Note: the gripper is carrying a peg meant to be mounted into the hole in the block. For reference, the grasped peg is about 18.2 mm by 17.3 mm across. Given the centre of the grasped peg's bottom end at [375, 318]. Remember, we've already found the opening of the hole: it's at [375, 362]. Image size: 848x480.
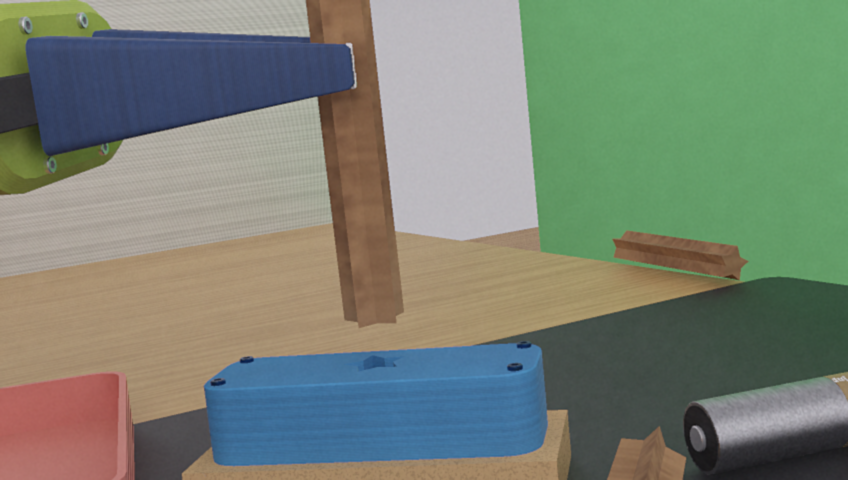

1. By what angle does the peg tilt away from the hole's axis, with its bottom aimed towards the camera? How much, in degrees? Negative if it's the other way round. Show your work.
If it were straight, the peg would be seen about 78° from end-on
It's seen about 74° from end-on
Its upper end leans 78 - 74 = 4° closer to the camera, so its bottom points farther from the camera
=> -4
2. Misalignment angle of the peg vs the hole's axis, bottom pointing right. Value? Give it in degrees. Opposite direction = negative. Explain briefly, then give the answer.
Bottom at [375, 318]
50 mm back along its center line: [356, 153]
If it were straight, that would be at [357, 152]
The difference has a component of 1.0 px left
At about 3.43 px/mm, that's 1.0 / 3.43 = 0.3 mm
Its upper end leans asin(0.3 / 50) = 0° that way
=> 0
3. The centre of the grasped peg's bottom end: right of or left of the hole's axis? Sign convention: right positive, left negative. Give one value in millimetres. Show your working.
Bottom at [375, 318], hole at [375, 362]
Gap along the axis ≈ 12.1 mm
Pushed straight in, it lands at [379, 357]
Its miss has a component of 5.1 px right
Scale that way ≈ 3.35 px/mm
Offset = 5.1 / 3.35 = 1.5 mm
=> 1.5
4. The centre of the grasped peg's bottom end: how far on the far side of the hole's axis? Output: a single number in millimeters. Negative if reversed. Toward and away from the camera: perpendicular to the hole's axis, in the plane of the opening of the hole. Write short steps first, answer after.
Bottom at [375, 318], hole at [375, 362]
Gap along the axis ≈ 12.1 mm
Pushed straight in, it lands at [379, 357]
Its miss has a component of 4.3 px farther from the camera
Scale that way ≈ 0.81 px/mm
Offset = 4.3 / 0.81 = 5.3 mm
=> 5.3
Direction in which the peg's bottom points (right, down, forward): [0.10, 0.97, 0.21]
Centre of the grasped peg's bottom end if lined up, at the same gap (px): [370, 323]
